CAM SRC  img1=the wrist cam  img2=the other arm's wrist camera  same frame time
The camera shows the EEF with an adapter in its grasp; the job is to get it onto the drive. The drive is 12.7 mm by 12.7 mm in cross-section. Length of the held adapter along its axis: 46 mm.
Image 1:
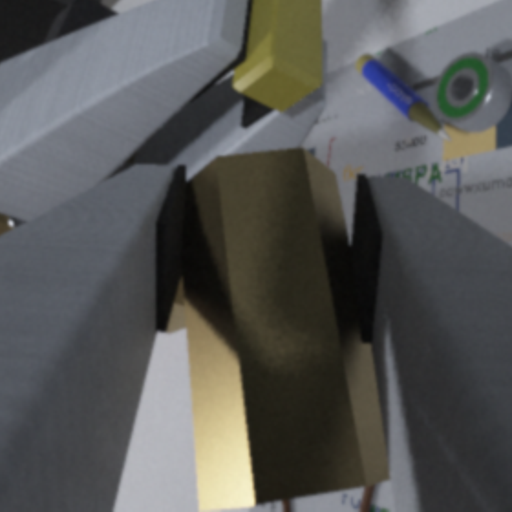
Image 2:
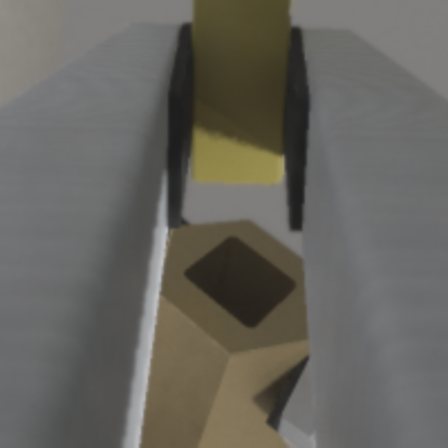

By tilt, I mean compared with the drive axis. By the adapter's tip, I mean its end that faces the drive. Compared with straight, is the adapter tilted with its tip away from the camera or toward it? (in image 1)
It's tilted with its tip toward the camera.

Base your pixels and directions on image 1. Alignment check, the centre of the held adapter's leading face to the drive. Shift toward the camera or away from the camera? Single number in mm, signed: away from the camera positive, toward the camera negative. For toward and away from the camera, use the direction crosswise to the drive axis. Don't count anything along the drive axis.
-1.8

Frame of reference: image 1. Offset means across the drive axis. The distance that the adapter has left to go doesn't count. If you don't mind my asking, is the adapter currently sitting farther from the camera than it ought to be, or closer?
farther

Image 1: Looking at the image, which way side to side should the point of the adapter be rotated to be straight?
Right

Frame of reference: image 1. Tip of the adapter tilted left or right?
Left

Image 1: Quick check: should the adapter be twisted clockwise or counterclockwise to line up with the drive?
clockwise

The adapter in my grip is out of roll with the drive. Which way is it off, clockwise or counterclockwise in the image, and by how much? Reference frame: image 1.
Counterclockwise, by 35.3°.
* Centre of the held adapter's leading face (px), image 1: (256, 179)
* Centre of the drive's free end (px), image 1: (277, 90)
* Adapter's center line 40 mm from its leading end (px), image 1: (294, 443)
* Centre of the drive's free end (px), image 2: (237, 161)
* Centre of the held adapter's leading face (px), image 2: (241, 279)
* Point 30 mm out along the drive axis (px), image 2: (231, 323)
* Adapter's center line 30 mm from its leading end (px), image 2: (191, 423)
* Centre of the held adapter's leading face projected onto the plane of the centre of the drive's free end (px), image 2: (245, 175)
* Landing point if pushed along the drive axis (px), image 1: (261, 95)

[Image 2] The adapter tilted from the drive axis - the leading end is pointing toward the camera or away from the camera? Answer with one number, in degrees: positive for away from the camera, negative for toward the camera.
+0.3

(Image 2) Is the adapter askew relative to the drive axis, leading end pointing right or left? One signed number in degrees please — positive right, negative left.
+13.8

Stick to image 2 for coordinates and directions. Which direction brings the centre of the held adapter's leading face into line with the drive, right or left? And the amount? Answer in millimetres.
Left, 1.2 mm
